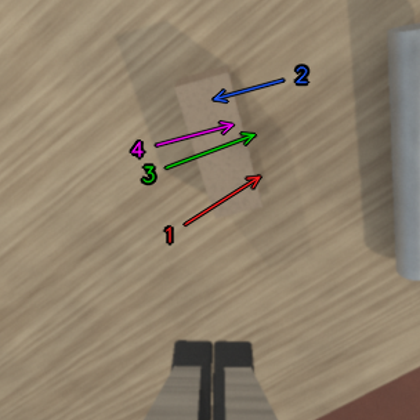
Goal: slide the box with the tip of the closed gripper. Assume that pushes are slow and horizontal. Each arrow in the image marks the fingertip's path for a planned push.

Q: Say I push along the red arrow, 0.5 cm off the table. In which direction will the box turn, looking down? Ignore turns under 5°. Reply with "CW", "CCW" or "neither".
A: CCW
